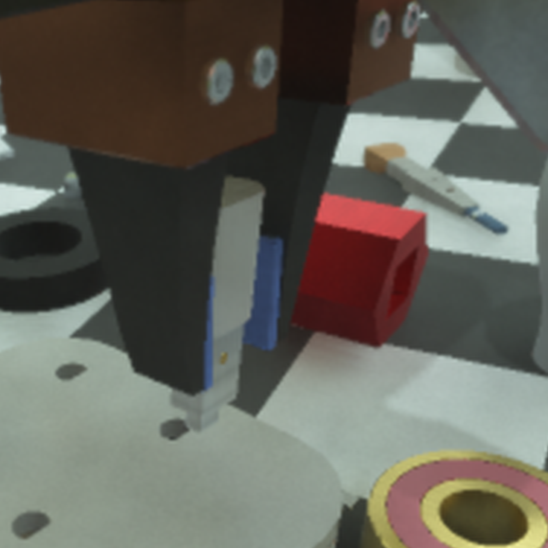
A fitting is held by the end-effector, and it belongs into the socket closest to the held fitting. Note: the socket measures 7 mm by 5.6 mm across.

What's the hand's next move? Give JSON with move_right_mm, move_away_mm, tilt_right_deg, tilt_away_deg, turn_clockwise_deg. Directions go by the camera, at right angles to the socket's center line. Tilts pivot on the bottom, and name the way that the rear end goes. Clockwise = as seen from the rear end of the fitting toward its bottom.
{"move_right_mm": -4.8, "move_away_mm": 5.3, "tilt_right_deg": -3, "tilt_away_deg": -3, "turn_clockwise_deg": 2}
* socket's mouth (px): (176, 429)
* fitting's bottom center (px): (202, 424)
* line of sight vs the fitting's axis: 56°
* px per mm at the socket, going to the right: 5.2
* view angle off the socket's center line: 53°
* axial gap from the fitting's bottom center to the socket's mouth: 5 mm
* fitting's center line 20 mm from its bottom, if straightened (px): (203, 327)
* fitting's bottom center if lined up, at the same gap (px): (176, 407)
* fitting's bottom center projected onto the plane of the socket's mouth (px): (201, 446)
